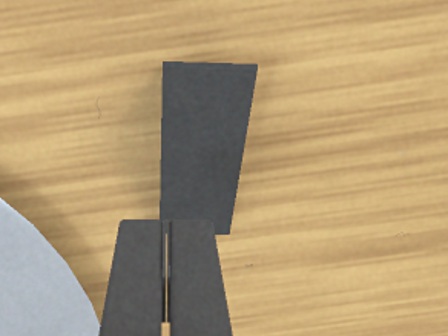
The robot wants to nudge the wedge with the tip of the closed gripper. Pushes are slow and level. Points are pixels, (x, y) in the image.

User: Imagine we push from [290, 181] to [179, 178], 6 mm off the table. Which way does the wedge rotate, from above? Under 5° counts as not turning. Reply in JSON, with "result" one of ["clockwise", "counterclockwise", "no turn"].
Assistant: {"result": "clockwise"}
